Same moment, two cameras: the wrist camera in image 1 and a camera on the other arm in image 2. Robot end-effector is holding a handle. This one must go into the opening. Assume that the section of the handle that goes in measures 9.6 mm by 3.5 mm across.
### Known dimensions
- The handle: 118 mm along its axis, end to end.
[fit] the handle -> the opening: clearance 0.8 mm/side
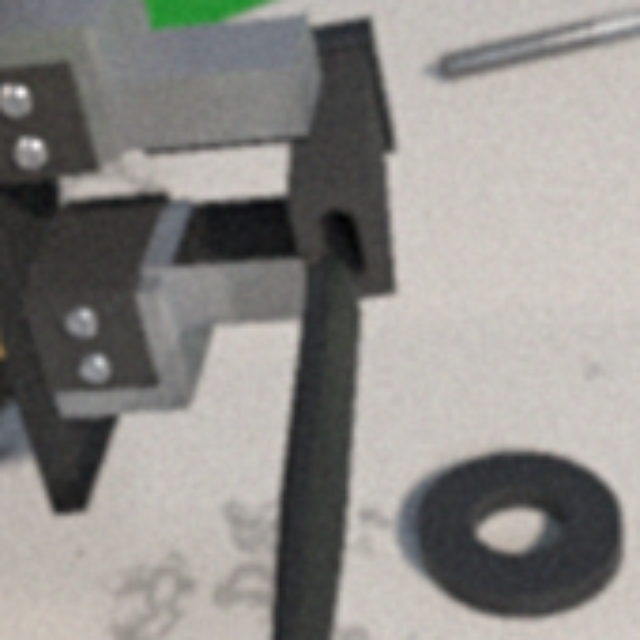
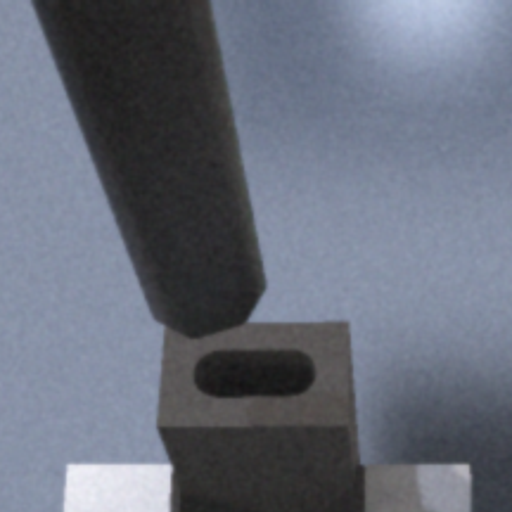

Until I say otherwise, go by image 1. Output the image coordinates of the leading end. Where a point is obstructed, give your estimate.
(336, 273)
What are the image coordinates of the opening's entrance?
(342, 246)
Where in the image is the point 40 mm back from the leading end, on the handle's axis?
(312, 526)
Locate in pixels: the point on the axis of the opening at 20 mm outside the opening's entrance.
(345, 348)
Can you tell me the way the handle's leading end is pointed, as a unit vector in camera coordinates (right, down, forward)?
[0.10, -0.40, 0.91]
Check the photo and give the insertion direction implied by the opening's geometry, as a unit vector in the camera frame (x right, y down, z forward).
[0.03, -0.38, 0.92]
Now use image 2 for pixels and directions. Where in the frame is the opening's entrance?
(254, 373)
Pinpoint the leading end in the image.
(216, 321)
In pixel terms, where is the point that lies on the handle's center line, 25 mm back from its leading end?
(156, 113)
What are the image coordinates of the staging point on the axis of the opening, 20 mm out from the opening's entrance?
(222, 226)
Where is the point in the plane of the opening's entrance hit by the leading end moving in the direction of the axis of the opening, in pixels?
(230, 377)
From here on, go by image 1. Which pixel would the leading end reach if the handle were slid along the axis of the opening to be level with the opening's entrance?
(335, 232)
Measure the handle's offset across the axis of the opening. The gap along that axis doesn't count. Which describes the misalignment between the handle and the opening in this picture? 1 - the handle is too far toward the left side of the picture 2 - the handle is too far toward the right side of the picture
1
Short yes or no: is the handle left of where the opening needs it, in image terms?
Yes
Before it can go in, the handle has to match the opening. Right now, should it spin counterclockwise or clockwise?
clockwise
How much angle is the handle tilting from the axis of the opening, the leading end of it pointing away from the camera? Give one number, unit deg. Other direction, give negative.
-1
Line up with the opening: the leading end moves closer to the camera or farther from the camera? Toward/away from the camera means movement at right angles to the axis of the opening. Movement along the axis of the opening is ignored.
farther
